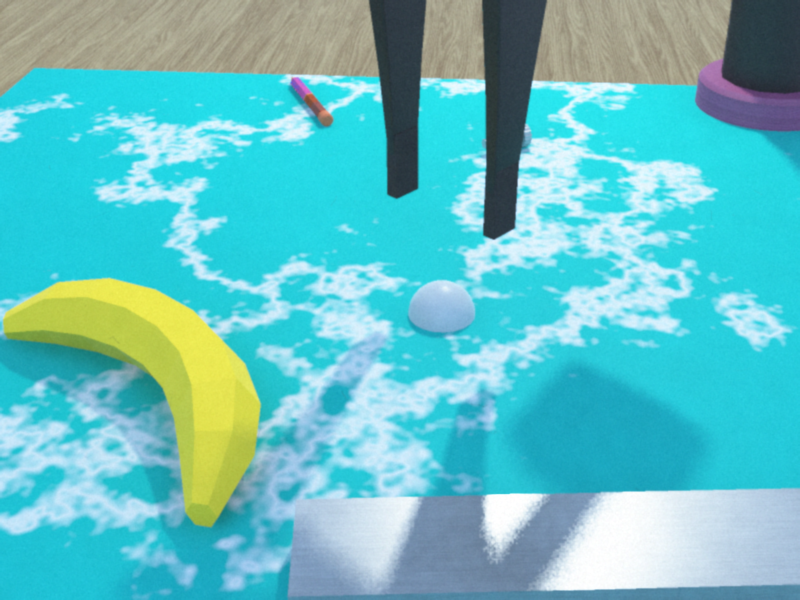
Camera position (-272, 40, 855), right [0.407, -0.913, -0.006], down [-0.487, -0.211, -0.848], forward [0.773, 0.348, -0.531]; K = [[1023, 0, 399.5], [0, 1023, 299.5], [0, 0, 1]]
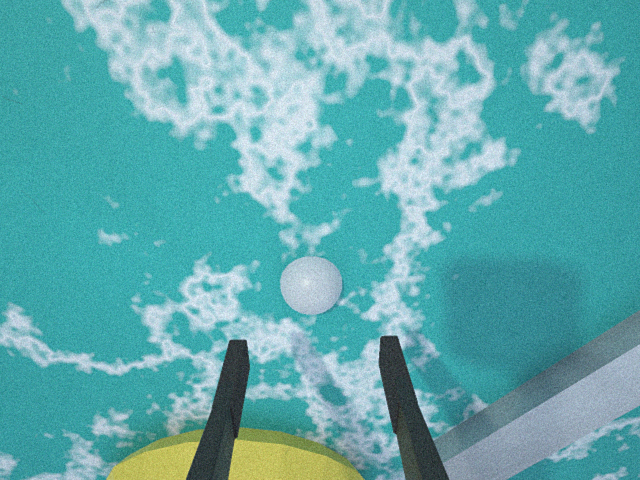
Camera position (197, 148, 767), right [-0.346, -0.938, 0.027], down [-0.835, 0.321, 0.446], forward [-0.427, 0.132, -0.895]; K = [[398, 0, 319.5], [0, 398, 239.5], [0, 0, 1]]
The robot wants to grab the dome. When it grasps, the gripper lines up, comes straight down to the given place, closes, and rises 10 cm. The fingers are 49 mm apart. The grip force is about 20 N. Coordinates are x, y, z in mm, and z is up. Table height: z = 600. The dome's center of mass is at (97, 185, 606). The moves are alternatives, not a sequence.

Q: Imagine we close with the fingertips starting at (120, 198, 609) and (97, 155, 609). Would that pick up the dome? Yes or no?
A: No

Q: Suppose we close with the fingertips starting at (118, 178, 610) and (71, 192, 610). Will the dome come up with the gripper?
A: No.
